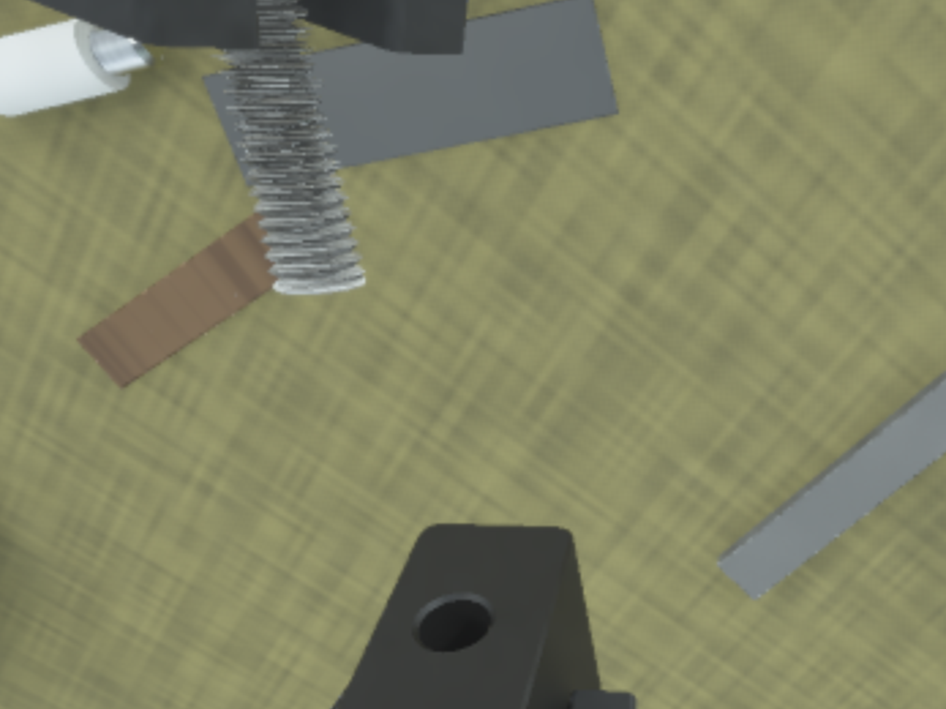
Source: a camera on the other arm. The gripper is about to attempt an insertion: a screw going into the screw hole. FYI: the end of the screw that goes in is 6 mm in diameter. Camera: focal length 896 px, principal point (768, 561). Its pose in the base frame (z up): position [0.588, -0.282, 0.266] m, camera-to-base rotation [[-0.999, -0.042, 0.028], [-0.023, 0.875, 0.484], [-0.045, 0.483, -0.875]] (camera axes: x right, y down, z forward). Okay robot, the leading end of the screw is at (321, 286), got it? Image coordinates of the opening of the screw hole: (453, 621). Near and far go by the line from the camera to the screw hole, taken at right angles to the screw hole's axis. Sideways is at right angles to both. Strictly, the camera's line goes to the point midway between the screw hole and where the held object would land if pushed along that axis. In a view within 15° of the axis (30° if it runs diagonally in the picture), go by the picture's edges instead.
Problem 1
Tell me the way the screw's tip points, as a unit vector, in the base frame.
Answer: [-0.04, 1.00, 0.01]

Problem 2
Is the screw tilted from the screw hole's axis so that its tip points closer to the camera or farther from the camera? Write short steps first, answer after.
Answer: If it were straight, the screw would be seen about 66° from end-on
It's seen about 80° from end-on
Its back end leans 80 - 66 = 14° farther from the camera, so its tip points closer to the camera
Answer: closer

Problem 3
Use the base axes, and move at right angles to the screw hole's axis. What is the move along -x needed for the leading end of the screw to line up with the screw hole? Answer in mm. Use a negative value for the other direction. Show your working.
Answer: Move right ≈ 1.1 mm, along [-0.86, -0.13, -0.49]
Move farther from the camera ≈ 0.9 mm, along [0.50, -0.22, -0.84]
x: 1.1 × -0.86 + 0.9 × 0.5 = -0.5 mm
Answer: 0.5

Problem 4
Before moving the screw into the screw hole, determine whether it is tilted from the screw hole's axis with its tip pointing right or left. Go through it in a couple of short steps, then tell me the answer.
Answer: Tip at (321, 286)
10 mm back along its center line: (282, 124)
If it were straight, that would be at (267, 132)
The difference has a component of 17.7 px right
At about 17.44 px/mm, that's 17.7 / 17.44 = 1.0 mm
Its back end leans asin(1.0 / 10) = 6° that way, so its tip points left
Answer: left

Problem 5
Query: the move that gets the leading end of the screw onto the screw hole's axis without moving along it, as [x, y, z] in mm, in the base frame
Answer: [-0.5, -0.3, -1.3]

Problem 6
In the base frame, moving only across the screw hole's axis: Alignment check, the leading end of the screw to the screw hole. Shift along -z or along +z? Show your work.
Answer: Move right ≈ 1.1 mm, along [-0.86, -0.13, -0.49]
Move farther from the camera ≈ 0.9 mm, along [0.50, -0.22, -0.84]
z: 1.1 × -0.49 + 0.9 × -0.84 = -1.3 mm
Answer: -z
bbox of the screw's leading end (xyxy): [274, 278, 366, 295]
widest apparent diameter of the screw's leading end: 92 px
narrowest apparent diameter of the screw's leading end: 15 px
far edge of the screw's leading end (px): (318, 279)
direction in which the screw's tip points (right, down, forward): [0.01, 0.88, 0.47]
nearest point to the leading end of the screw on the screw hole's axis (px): (337, 277)
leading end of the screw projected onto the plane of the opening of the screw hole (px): (443, 631)
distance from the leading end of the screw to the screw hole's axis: 1.5 mm
